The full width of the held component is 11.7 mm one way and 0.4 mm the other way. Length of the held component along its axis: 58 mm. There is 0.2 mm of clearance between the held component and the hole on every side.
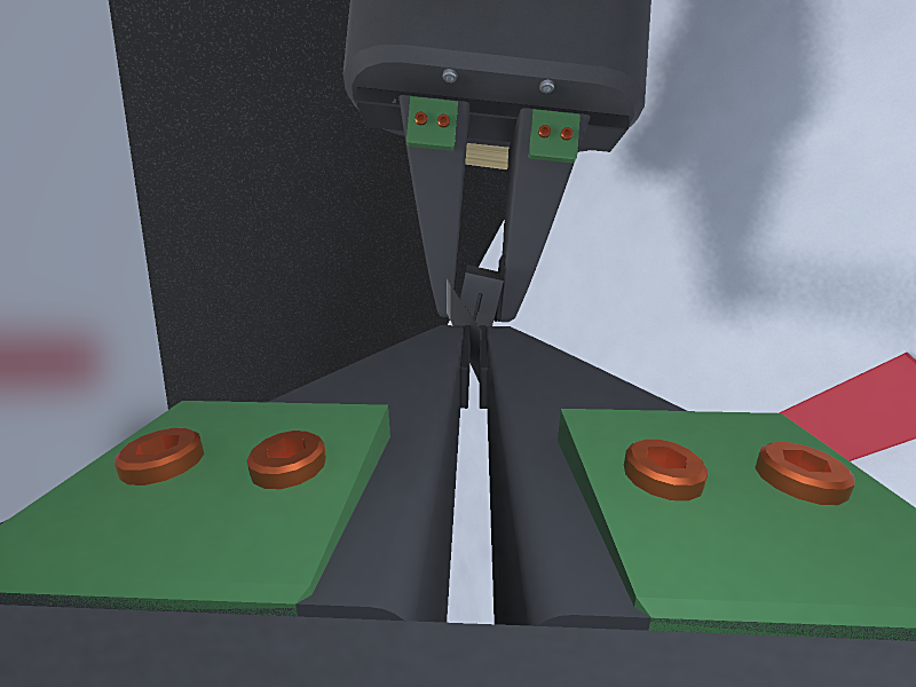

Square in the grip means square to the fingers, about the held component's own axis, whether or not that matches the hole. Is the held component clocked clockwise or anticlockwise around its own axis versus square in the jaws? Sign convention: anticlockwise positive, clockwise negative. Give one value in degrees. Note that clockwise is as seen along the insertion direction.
0

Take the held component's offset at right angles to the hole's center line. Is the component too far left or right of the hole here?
left

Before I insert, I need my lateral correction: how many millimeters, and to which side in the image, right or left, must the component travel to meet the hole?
10.2 mm, right

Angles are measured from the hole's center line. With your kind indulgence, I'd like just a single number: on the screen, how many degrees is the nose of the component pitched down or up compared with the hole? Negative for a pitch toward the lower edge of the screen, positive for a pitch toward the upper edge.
+2°

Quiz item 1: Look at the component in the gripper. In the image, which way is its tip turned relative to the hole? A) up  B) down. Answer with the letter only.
A

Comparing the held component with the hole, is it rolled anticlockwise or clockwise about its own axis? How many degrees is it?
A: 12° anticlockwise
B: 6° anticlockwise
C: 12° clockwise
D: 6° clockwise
A

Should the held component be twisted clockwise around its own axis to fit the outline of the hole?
yes

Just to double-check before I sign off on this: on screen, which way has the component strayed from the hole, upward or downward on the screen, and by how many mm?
Upward, 5.5 mm

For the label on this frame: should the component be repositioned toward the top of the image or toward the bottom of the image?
Bottom

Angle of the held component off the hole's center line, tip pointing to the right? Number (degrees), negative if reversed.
-11

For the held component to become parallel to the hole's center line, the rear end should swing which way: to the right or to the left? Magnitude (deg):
11° left
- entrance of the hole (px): [476, 311]
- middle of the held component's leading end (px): [447, 296]
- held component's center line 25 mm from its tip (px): [457, 315]
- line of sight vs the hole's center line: 13°
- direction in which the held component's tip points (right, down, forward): [-0.15, -0.33, 0.93]

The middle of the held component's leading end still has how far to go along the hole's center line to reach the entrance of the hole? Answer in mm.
Hard to tell when looking along the axis: about 0 to 13 mm. A side view would help.
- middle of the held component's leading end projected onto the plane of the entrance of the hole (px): [447, 295]
